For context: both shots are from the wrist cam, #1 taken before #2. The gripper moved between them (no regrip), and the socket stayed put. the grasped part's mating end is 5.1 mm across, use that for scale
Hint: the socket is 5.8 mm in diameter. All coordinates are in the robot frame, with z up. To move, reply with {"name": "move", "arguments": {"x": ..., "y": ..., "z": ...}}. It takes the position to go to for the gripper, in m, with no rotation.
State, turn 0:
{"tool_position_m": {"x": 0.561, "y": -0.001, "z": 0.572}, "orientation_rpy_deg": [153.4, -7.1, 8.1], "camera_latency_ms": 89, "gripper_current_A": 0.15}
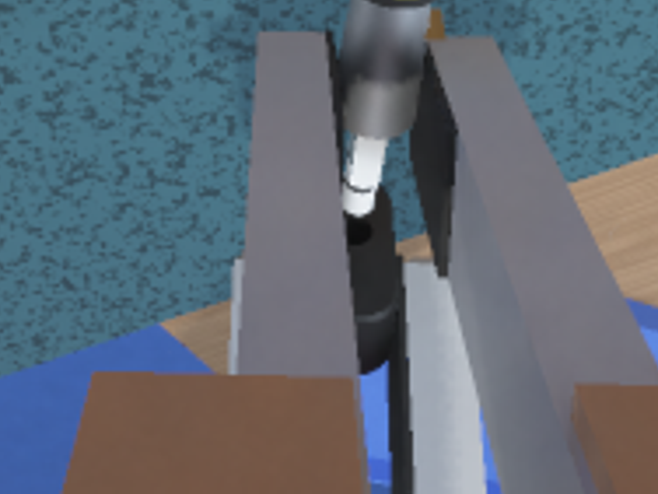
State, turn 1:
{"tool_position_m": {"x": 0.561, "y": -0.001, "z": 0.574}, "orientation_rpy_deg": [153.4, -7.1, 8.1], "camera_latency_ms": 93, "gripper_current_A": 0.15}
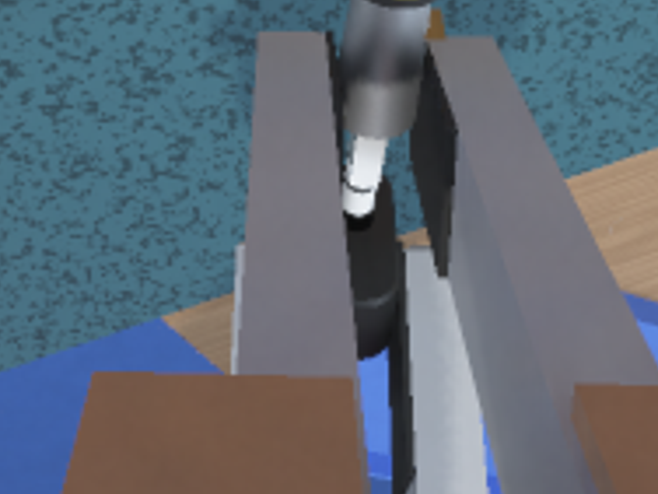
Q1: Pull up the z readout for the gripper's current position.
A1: 0.574
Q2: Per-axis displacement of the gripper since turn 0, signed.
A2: {"x": 0.000, "y": 0.000, "z": 0.002}
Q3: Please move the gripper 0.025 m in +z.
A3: {"name": "move", "arguments": {"x": 0.561, "y": -0.001, "z": 0.599}}
